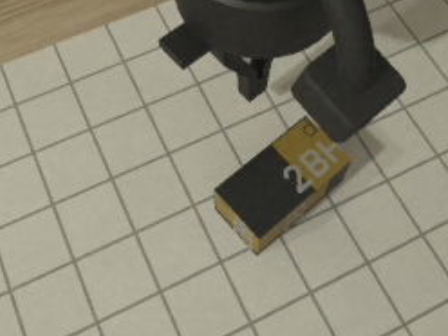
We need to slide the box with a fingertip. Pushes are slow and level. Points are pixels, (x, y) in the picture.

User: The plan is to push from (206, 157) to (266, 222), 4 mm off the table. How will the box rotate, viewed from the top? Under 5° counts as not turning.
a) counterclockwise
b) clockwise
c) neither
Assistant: a
